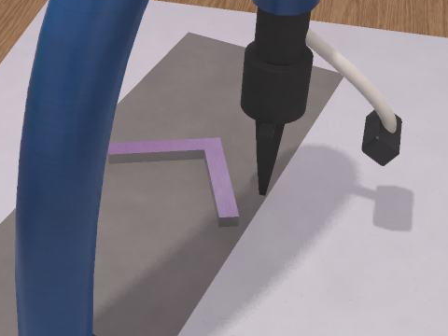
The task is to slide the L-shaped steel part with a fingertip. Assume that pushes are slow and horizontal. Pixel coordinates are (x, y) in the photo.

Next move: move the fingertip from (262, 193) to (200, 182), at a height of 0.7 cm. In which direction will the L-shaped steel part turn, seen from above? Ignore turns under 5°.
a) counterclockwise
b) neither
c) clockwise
c

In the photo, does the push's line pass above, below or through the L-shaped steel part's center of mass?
Below it

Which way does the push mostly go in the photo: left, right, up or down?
left
